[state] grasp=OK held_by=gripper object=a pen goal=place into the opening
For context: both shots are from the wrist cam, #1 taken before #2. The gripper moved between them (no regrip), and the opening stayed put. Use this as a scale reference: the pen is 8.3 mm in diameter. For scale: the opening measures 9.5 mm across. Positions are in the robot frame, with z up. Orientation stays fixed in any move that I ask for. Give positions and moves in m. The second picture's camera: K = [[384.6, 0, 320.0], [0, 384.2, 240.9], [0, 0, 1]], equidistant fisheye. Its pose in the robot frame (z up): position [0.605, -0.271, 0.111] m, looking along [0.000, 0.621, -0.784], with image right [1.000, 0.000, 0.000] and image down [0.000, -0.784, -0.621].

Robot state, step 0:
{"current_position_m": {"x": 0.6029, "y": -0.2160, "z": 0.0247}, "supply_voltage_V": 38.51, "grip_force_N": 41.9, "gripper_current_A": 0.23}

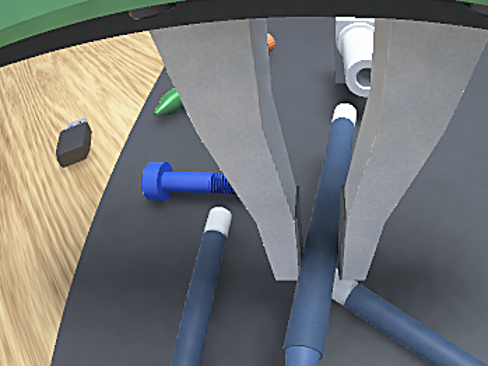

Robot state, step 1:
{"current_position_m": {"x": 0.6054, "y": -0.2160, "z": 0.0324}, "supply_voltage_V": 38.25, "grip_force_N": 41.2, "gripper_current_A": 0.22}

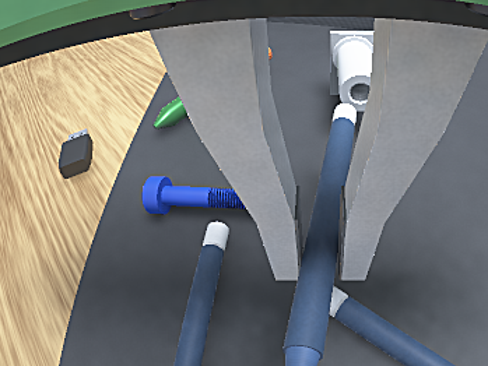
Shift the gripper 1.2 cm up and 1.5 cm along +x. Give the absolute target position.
{"x": 0.6204, "y": -0.2160, "z": 0.0444}
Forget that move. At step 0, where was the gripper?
{"x": 0.6029, "y": -0.2160, "z": 0.0247}
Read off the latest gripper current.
0.22 A
